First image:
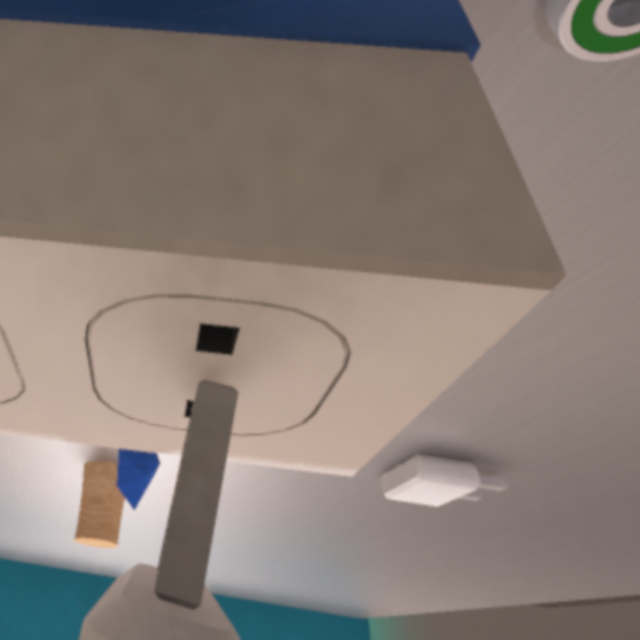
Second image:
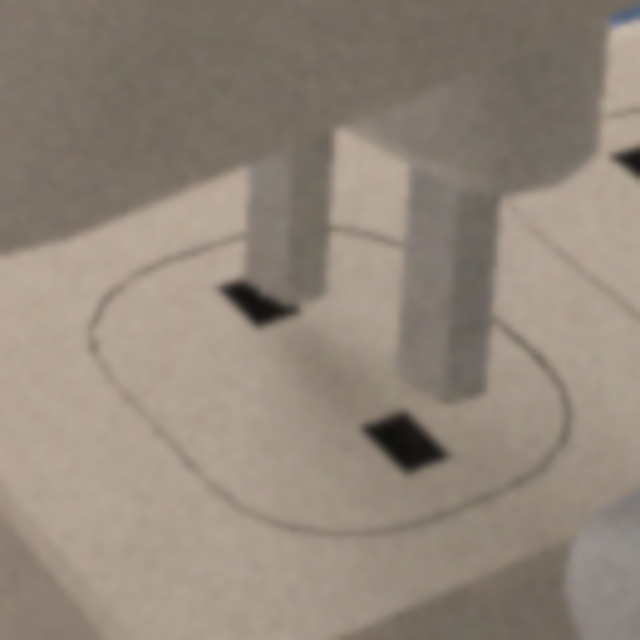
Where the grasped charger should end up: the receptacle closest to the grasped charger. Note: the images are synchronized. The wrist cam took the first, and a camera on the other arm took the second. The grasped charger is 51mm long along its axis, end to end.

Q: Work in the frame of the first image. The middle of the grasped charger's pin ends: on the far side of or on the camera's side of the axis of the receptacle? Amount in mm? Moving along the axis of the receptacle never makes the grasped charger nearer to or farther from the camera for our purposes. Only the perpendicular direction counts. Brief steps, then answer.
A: The first image: tip at (208, 408), receptacle at (207, 379)
The second image: tip at (359, 338), receptacle at (329, 368)
Let g be the gap along the axis, d the offset away from the first image's camera, and s the offset to the right in the first image
s ≈ 0.3 mm
In the first image it looks 3.4 mm out along the axis: 0.91 g + 0.42 d = 3.4
In the second image it looks 2.2 mm across the axis (right is positive): -0.63 d - 0.77 s = 2.2
Solving: g = 5.5 mm, d = -3.9 mm
Final answer: 3.9 mm to the camera's side

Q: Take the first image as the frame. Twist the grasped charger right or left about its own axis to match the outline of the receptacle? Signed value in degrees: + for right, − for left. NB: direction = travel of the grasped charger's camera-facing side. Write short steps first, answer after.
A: Across its tip, its midline runs from (192, 404) to (225, 412)
Matched to the receptacle, that would run from (192, 404) to (225, 412)
So it's rolled about 0°
Final answer: 0

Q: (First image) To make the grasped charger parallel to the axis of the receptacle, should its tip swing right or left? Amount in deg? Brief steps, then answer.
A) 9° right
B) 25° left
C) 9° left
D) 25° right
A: Tip at (208, 408)
20 mm back along its center line: (171, 598)
If it were straight, that would be at (200, 605)
The difference has a component of 30.2 px left
At about 9.87 px/mm, that's 30.2 / 9.87 = 3.1 mm
Its back end leans asin(3.1 / 20) = 9° that way, so its tip points right
Final answer: C

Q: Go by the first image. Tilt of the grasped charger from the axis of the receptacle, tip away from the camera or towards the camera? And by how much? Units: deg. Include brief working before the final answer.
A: If it were straight, the grasped charger would be seen about 68° from end-on
It's seen about 79° from end-on
Its back end leans 79 - 68 = 11° away from the camera, so its tip points towards the camera
Final answer: 11° towards
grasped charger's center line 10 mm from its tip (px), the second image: (366, 220)
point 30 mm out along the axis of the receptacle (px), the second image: (347, 51)
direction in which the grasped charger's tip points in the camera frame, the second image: [-0.08, 0.95, 0.29]
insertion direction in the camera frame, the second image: [-0.09, 0.85, 0.52]
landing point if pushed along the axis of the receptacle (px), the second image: (355, 394)
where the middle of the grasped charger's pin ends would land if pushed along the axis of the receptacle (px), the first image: (210, 366)

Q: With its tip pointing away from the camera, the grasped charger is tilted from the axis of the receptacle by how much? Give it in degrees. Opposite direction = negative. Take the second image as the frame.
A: -14

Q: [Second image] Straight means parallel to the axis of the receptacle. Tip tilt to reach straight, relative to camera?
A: 14° away from the camera.
